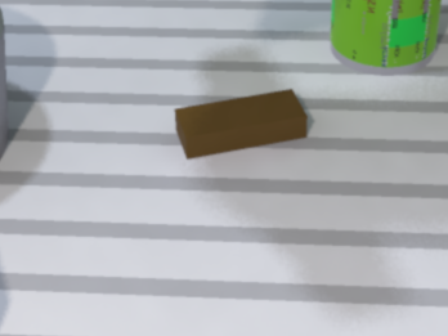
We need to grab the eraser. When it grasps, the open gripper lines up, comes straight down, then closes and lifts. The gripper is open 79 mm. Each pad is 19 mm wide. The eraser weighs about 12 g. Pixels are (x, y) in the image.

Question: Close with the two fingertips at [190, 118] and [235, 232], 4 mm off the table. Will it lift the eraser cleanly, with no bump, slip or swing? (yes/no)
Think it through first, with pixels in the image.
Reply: Way in: clear.
The fingers overlap it by 8 mm from their tips.
Width at the pads: 26 mm
Once gripped, the pads press on it about 5° from head-on.
Weight: about 12 g
Center of mass: [240, 123], 21 mm horizontally from the middle of where it's gripped
The pads can hold that.
Answer: yes
